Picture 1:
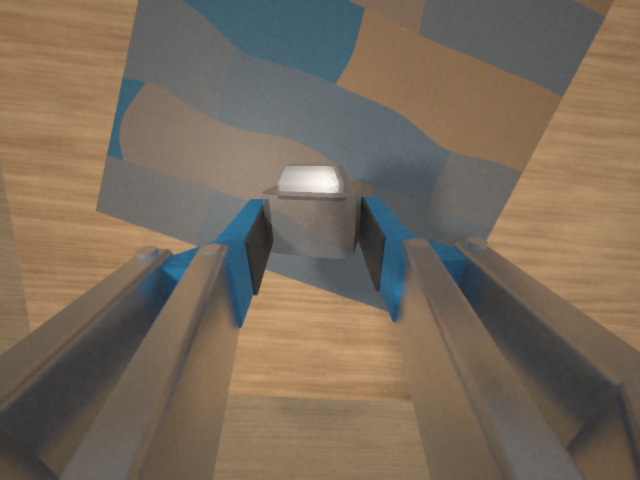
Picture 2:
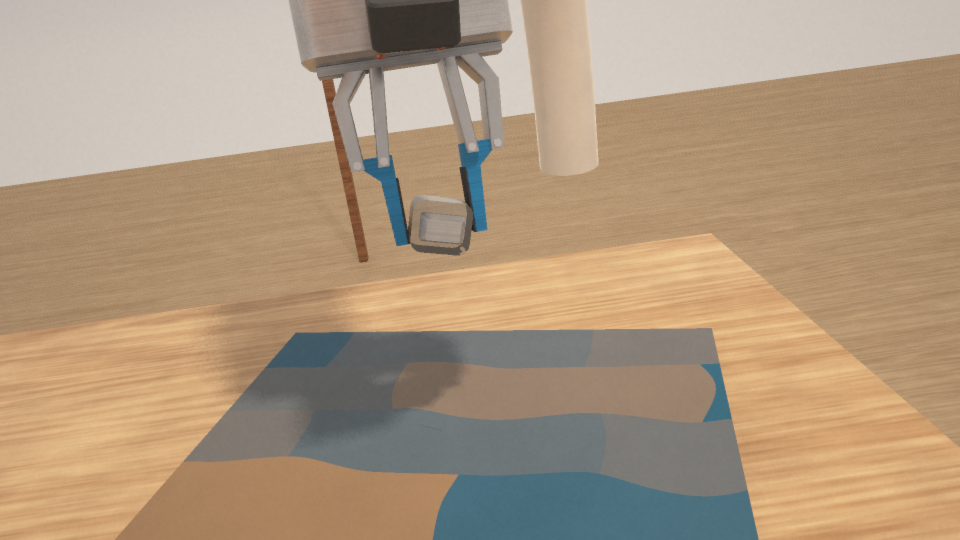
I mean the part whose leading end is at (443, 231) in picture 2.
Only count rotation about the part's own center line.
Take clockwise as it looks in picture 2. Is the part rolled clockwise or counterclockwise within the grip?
clockwise
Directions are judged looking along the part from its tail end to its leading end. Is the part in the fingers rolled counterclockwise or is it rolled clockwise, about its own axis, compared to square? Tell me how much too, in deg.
counterclockwise, 16°
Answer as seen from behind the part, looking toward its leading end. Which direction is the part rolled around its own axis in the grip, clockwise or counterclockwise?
counterclockwise
